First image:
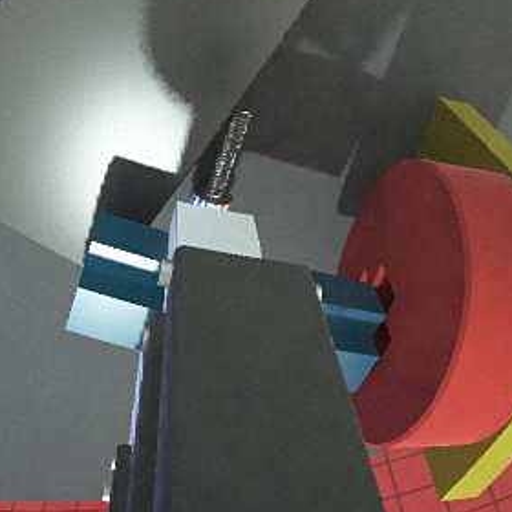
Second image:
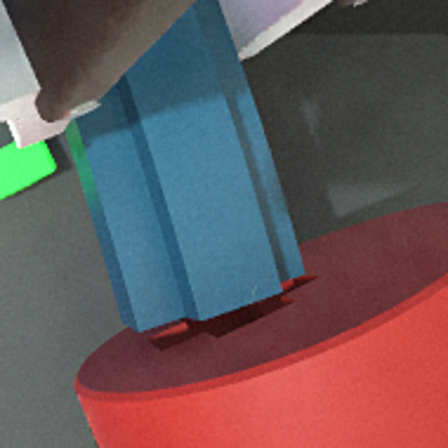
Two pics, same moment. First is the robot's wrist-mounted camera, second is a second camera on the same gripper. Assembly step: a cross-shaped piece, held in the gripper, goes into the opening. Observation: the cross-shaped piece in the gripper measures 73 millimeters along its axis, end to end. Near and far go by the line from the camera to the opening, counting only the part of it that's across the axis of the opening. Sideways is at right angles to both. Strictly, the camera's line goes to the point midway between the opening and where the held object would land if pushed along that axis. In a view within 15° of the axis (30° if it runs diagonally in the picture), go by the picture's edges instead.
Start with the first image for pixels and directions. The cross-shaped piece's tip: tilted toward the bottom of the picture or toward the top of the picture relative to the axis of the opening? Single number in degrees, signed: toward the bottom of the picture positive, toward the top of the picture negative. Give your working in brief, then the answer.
Tip at [354, 338]
50 mm back along its center line: [173, 298]
If it were straight, that would be at [168, 313]
The difference has a component of 15.9 px toward the top of the picture
At about 3.94 px/mm, that's 15.9 / 3.94 = 4.0 mm
Its tail end leans asin(4.0 / 50) = 5° that way, so its tip points toward the bottom of the picture
Answer: 5
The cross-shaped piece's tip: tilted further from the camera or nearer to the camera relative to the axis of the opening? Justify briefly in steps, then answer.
If it were straight, the cross-shaped piece would be seen about 66° from end-on
It's seen about 62° from end-on
Its tail end leans 66 - 62 = 4° nearer to the camera, so its tip points further from the camera
Answer: further
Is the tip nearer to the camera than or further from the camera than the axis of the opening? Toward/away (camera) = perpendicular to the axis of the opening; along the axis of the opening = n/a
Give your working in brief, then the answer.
The first image: tip at [354, 338], opening at [368, 320]
The second image: tip at [212, 300], opening at [231, 309]
Let g be the gap along the axis, d the offset away from the first image's camera, and s the offset downward in the first image
s ≈ 5.3 mm
In the first image it looks 2.9 mm out along the axis: 0.91 g + 0.42 d - 0.01 s = 2.9
In the second image it looks -2.3 mm across the axis (right is positive): -0.82 d - 0.57 s = -2.3
Solving: g = 3.7 mm, d = -0.9 mm
Answer: nearer
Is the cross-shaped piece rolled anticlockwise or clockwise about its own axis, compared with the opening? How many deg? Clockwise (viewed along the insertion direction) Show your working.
Across its tip, its midline runs from [331, 373] to [379, 298]
Matched to the opening, that would run from [330, 371] to [379, 300]
So it's rolled about 3° anticlockwise
Answer: 3 degrees anticlockwise
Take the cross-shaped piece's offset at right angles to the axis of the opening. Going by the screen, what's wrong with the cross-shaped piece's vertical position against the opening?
It's low
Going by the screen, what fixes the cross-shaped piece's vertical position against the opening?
Bring it higher
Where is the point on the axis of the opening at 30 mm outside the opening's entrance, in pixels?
[262, 308]
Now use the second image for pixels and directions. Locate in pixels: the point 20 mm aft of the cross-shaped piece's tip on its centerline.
[177, 181]
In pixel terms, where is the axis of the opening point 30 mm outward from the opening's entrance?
[164, 144]
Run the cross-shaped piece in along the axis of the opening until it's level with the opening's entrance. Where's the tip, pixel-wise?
[220, 320]
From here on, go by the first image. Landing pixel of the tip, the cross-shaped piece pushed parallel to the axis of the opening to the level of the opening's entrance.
[366, 339]
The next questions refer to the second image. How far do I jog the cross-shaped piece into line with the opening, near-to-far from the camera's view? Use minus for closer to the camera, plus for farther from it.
+4.9 mm
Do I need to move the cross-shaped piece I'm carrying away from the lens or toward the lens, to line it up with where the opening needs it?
I need to move it away from the lens.
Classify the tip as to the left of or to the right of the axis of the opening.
left
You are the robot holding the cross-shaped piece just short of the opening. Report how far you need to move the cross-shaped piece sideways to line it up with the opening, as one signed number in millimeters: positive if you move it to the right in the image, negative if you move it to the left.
+2.3 mm
